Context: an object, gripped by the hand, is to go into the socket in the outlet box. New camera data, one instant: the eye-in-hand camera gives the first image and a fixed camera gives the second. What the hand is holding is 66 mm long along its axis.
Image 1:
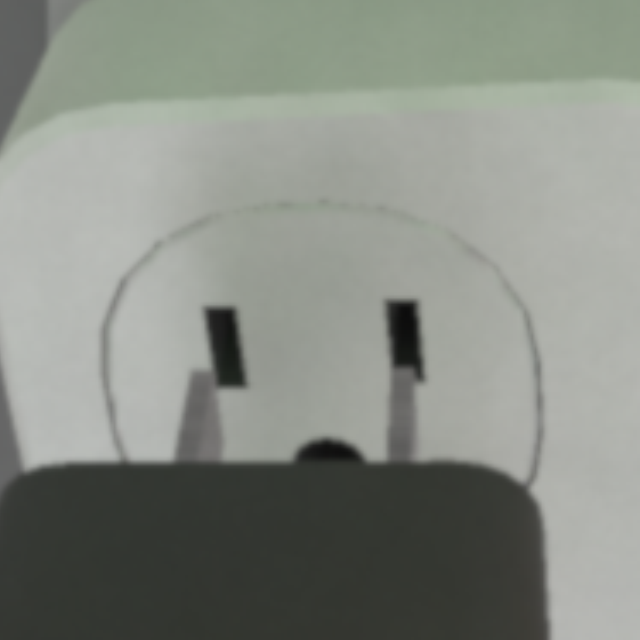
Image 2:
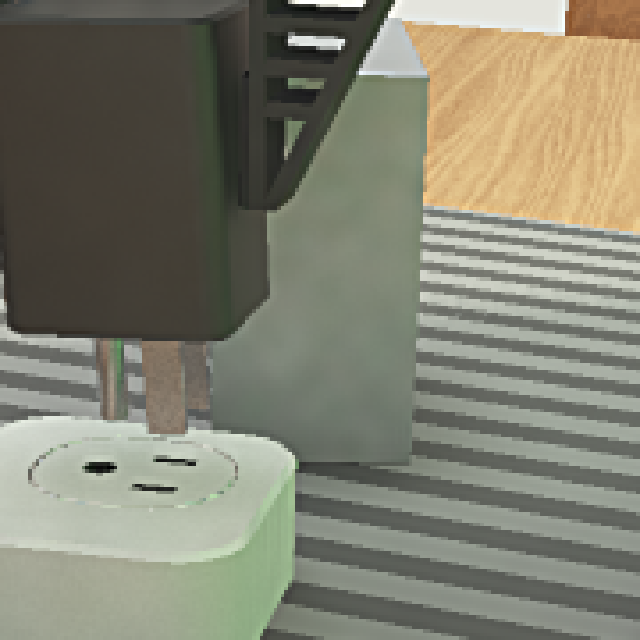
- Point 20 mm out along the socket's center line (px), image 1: [297, 616]
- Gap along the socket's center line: 9.4 mm
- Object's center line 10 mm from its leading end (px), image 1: [299, 581]
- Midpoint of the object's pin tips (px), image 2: [150, 419]

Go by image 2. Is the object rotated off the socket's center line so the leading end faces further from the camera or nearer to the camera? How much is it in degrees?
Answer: Nearer, 1°
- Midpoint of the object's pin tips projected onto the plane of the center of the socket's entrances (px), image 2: [150, 473]
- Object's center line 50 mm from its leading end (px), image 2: [125, 109]
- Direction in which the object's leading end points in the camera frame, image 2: [0.01, 0.92, 0.40]
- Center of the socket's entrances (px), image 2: [134, 471]
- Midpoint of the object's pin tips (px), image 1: [312, 461]
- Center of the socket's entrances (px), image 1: [321, 403]

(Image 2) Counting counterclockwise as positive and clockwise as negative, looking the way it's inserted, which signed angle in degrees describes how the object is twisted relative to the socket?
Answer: -2°

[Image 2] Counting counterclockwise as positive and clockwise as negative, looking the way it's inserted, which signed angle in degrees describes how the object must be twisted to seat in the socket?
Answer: 2°

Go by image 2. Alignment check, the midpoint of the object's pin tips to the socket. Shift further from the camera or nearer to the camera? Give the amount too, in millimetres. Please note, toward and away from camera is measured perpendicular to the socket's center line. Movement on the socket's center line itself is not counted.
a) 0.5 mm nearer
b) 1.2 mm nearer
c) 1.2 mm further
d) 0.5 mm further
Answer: c

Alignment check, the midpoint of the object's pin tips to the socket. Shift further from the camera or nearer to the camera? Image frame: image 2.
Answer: Further

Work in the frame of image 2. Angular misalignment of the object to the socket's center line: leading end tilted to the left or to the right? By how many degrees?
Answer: Right, 4°
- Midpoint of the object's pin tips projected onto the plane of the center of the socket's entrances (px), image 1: [322, 371]
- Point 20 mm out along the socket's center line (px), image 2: [132, 355]
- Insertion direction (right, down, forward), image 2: [-0.06, 0.91, 0.41]
